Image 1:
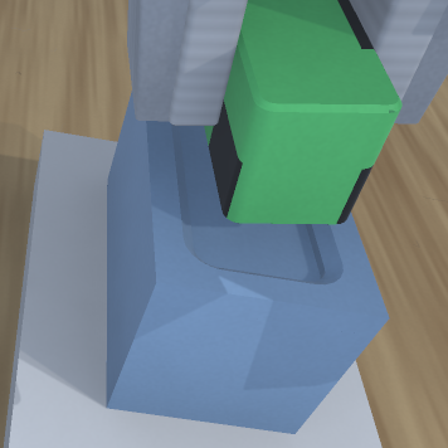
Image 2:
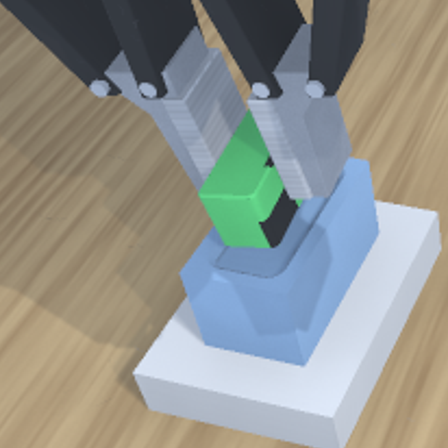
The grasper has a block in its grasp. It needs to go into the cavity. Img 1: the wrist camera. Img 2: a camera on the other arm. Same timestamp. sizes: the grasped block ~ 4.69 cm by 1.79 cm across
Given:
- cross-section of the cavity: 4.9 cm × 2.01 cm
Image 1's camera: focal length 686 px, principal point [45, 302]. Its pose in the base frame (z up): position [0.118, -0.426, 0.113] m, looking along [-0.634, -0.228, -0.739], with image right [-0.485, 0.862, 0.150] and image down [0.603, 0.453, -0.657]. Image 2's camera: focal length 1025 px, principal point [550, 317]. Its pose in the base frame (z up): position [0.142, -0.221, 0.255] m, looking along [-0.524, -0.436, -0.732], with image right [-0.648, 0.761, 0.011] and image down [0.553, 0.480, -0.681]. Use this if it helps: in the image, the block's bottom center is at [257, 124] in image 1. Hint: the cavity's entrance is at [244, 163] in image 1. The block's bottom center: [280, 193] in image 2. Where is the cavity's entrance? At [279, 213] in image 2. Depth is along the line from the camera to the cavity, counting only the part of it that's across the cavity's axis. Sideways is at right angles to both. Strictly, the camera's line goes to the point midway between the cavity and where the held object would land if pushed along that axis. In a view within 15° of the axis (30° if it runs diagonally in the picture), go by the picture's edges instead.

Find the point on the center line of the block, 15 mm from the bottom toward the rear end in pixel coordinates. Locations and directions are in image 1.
[282, 39]
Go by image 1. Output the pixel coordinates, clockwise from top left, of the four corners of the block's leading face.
[189, 46], [280, 47], [344, 224], [227, 223]
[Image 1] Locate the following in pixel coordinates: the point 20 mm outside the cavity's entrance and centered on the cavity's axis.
[294, 52]
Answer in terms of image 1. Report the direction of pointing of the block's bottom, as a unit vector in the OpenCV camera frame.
[0.00, 0.62, 0.78]
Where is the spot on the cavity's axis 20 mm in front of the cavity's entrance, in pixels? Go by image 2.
[266, 161]
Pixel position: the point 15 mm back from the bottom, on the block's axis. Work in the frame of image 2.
[262, 154]
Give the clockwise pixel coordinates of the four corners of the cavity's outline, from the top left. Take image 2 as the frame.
[283, 159], [341, 169], [275, 274], [210, 261]
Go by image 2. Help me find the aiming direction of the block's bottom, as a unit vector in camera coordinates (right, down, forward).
[0.14, 0.65, 0.74]
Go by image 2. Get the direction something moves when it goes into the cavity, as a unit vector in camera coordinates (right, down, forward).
[-0.01, 0.68, 0.73]
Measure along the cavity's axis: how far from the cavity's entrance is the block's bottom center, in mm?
6.0 mm
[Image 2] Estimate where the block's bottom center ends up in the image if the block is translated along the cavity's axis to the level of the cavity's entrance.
[283, 208]
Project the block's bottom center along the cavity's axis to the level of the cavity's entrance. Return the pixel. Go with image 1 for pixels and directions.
[243, 154]
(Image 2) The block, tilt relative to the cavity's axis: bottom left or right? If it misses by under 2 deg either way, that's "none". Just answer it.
Right
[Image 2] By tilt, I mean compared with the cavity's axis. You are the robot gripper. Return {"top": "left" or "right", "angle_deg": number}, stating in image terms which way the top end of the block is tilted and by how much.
{"top": "left", "angle_deg": 9}
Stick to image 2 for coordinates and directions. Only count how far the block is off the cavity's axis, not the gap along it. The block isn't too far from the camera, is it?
Yes, it is.
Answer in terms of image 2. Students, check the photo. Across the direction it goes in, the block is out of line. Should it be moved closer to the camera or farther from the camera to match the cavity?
Closer
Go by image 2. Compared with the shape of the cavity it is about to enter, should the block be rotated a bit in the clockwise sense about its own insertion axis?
Yes
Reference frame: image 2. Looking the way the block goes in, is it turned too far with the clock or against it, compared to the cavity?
Against it
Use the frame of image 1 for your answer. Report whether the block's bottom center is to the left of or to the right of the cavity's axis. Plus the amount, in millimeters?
Left, 0.7 mm
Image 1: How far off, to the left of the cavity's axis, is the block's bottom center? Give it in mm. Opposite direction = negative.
0.7
